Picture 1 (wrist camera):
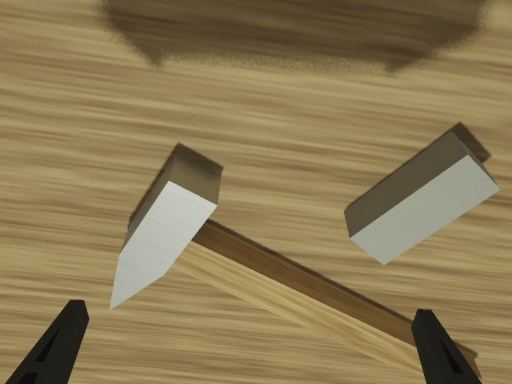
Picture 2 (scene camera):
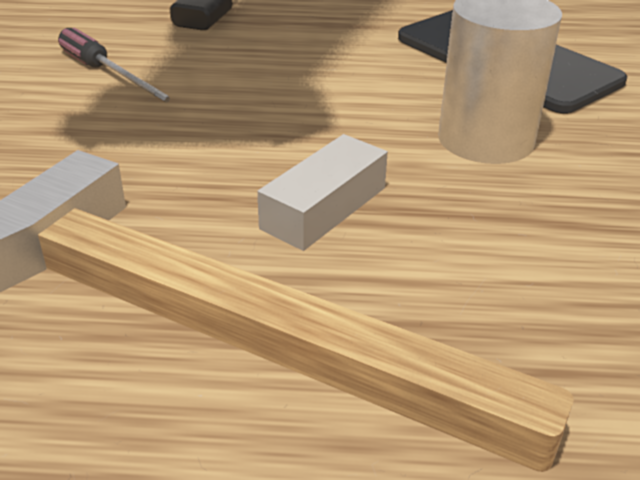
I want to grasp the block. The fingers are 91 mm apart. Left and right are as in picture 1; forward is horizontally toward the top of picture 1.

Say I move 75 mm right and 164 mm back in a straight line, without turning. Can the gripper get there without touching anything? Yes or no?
Yes
